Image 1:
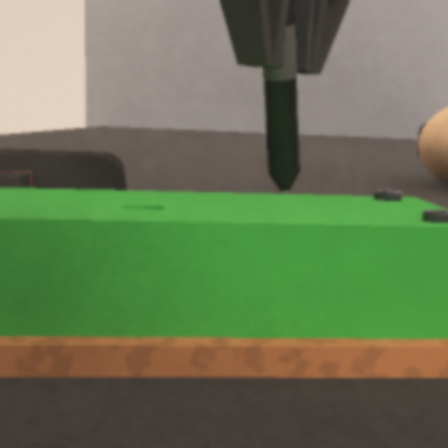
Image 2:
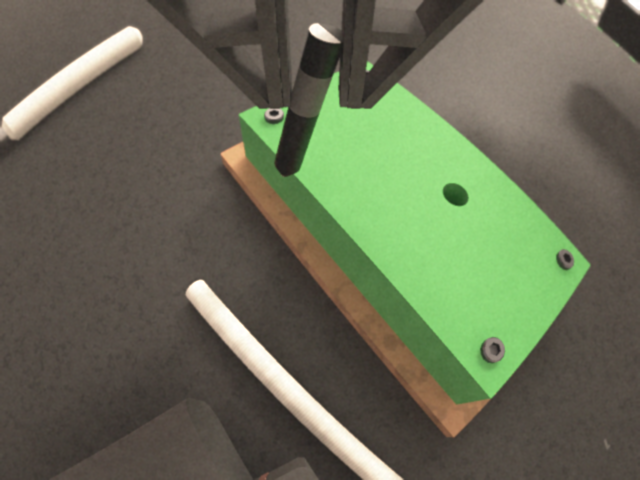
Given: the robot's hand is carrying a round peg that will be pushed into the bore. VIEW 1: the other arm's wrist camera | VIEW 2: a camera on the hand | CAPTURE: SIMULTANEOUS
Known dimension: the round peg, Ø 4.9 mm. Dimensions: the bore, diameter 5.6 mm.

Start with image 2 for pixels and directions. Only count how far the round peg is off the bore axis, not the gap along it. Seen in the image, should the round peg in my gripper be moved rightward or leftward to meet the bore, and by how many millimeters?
Rightward, 31.9 mm
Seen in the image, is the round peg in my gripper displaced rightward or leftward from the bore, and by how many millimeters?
Leftward, 31.9 mm
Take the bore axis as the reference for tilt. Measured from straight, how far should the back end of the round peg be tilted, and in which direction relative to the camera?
4°, toward the camera
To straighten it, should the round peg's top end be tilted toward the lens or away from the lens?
Toward the lens, 4 degrees.
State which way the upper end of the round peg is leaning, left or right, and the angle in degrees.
Right, 11 degrees
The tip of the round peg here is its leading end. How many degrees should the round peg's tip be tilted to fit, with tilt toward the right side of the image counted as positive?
11°
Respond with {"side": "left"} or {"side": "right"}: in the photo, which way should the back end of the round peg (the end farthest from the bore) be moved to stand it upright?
{"side": "left"}
